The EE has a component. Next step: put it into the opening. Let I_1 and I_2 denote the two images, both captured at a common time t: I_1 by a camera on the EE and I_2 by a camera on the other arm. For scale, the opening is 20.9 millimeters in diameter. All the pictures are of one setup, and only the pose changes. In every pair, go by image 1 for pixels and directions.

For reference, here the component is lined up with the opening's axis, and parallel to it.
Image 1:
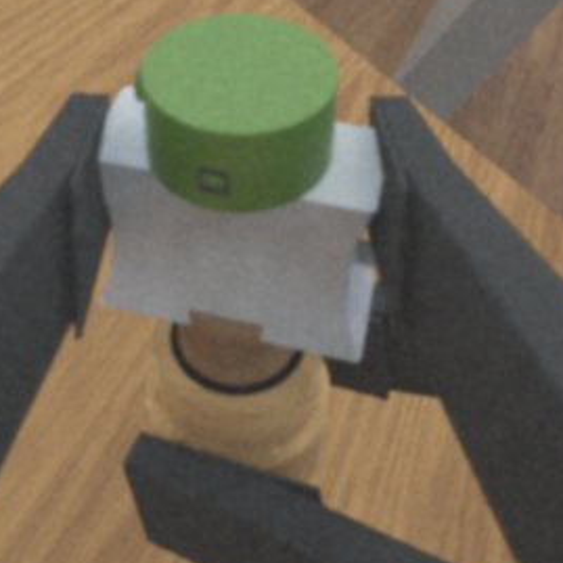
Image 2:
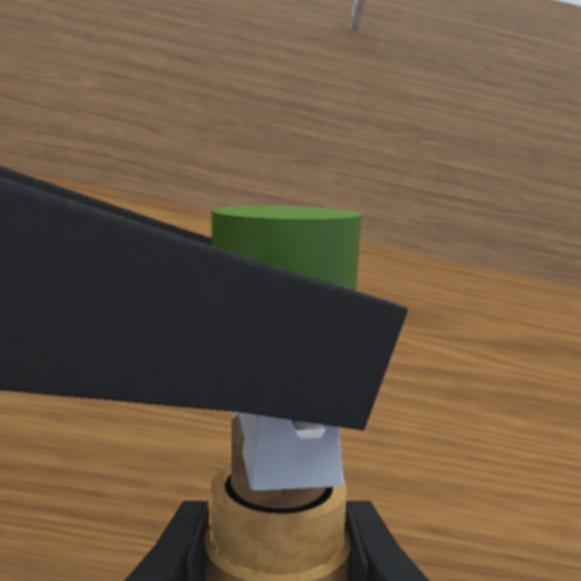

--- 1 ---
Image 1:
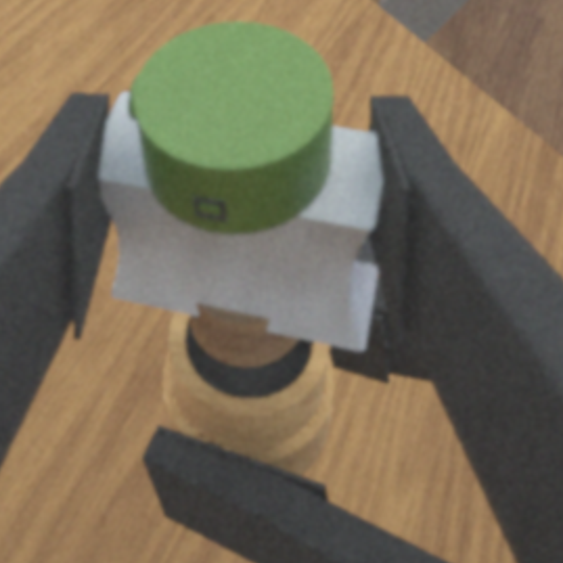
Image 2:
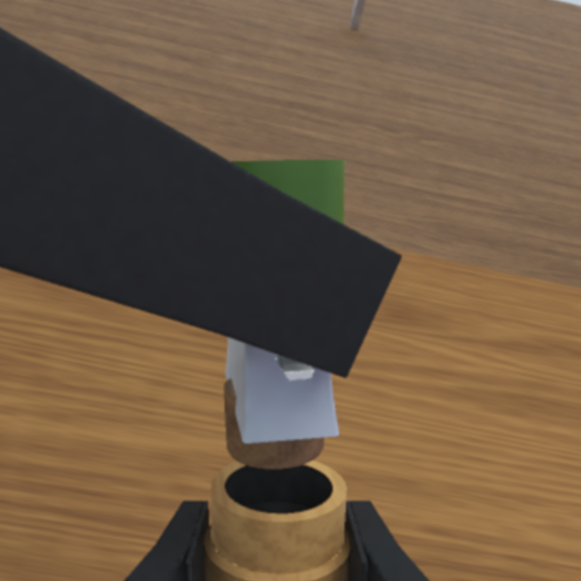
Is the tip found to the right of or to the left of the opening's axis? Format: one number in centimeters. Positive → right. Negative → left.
-0.02
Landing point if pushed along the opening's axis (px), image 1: (247, 341)

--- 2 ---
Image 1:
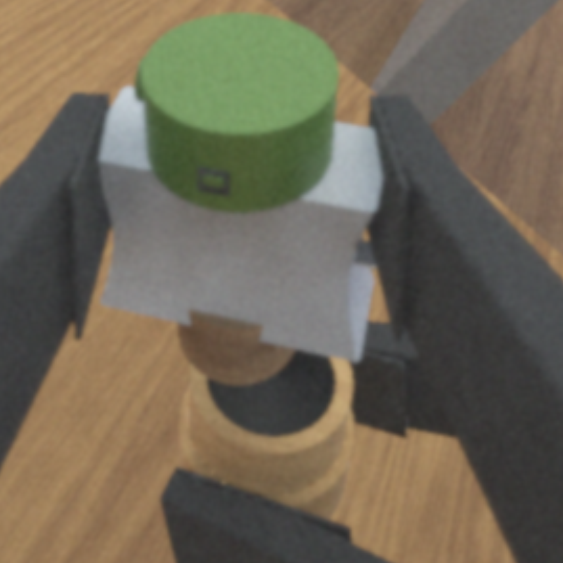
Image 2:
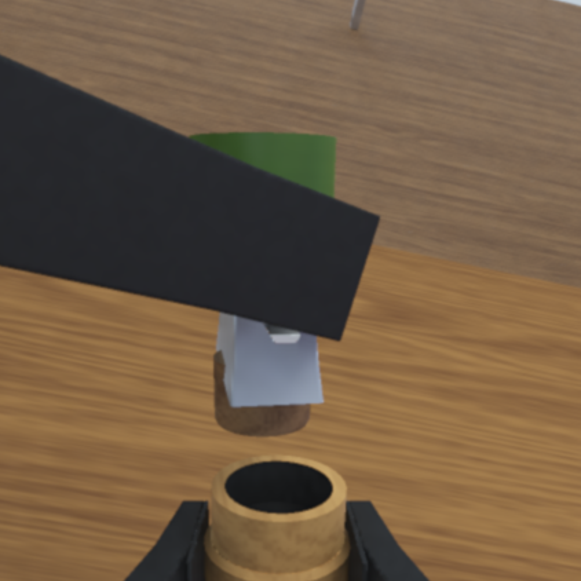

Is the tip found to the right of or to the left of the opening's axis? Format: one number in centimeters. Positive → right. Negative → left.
-0.56
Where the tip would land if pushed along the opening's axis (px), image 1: (235, 382)

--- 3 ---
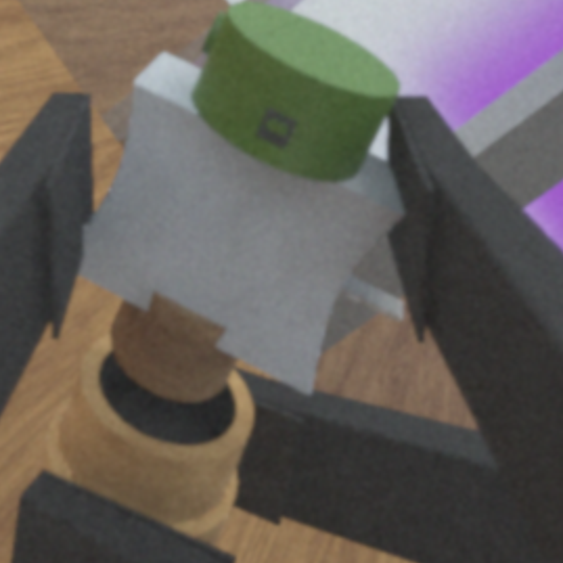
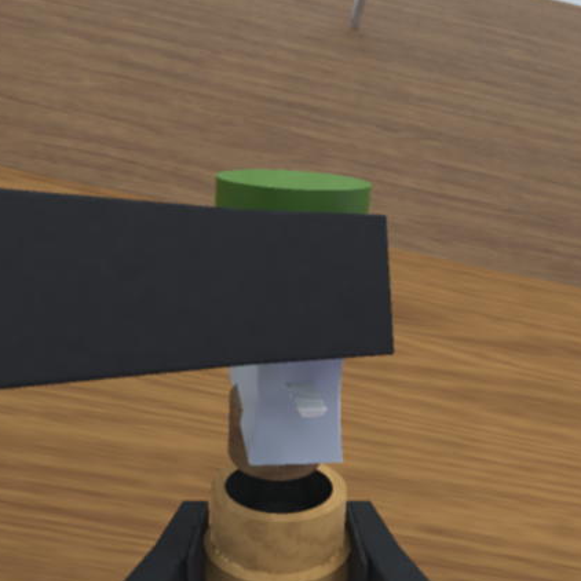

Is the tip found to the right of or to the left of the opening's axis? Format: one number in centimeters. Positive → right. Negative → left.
-0.17
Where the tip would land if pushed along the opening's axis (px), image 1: (156, 386)

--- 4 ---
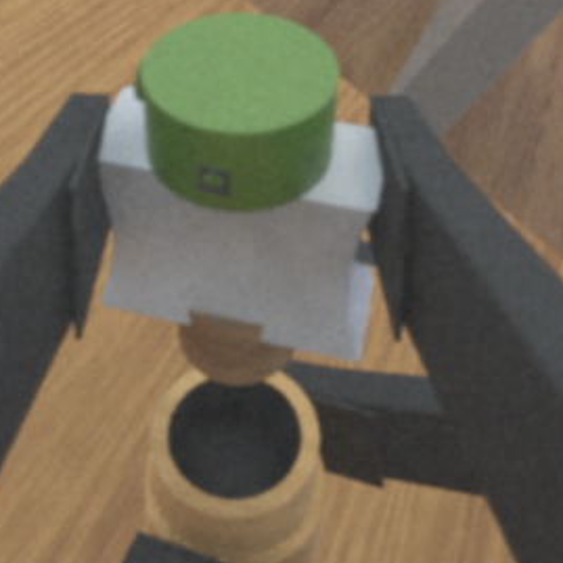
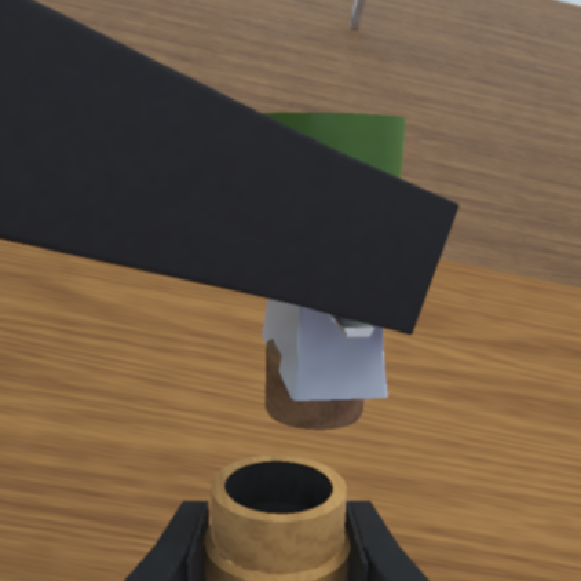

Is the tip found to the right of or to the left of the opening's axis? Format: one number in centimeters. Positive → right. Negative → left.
0.05
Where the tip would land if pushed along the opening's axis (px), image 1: (237, 395)
